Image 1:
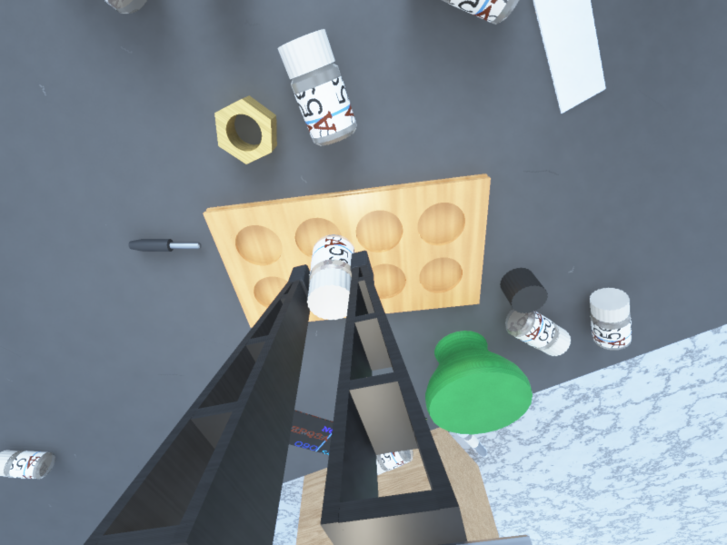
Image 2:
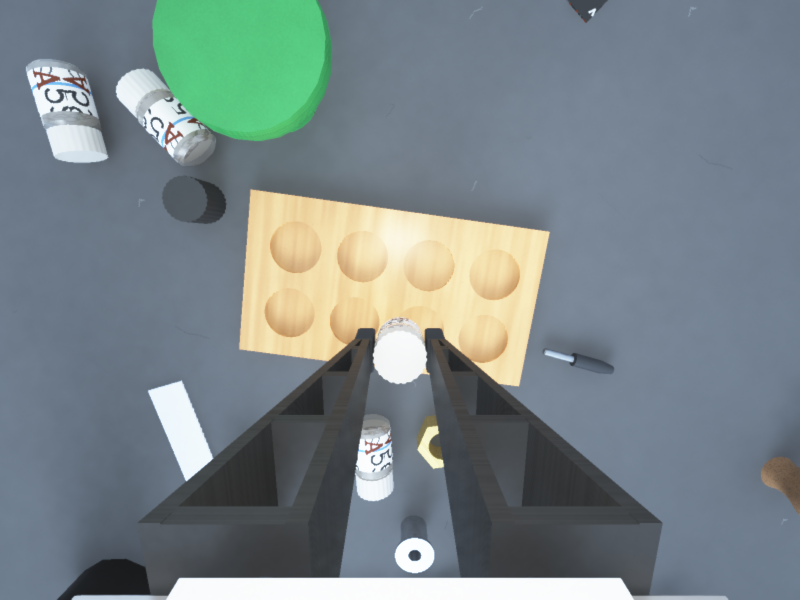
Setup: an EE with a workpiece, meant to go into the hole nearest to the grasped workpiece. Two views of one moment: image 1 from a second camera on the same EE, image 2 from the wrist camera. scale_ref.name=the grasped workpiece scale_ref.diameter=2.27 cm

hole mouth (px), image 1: [318, 239]
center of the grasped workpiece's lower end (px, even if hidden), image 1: [334, 250]
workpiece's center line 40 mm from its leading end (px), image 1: [331, 300]
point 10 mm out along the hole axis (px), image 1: [316, 247]
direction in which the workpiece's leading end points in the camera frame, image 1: [-0.04, -0.62, 0.78]
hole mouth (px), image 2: [419, 330]
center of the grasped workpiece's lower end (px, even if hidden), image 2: [399, 338]
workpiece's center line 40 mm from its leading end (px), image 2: [399, 356]
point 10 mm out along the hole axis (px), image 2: [420, 334]
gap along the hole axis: 18 mm
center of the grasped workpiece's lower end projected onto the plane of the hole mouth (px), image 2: [400, 330]
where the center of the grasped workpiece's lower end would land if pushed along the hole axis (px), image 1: [335, 235]
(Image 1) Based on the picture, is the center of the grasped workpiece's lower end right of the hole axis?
yes
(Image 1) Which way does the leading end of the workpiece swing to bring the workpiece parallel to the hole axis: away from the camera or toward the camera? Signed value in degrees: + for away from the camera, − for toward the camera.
4.2
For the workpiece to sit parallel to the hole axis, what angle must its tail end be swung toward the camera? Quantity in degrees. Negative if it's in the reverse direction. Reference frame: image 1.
4.2
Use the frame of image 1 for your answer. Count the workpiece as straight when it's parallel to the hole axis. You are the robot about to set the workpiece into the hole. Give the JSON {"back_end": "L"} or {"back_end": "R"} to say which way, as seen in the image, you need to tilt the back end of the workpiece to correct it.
{"back_end": "L"}
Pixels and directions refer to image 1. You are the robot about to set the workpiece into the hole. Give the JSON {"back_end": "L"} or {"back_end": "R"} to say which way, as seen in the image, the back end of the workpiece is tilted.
{"back_end": "R"}
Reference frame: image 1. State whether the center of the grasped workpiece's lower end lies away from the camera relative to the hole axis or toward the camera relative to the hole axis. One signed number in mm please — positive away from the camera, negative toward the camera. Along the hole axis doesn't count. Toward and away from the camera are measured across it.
-5
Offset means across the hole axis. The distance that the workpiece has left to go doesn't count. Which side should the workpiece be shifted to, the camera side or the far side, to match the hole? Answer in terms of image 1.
The far side, 5 mm.
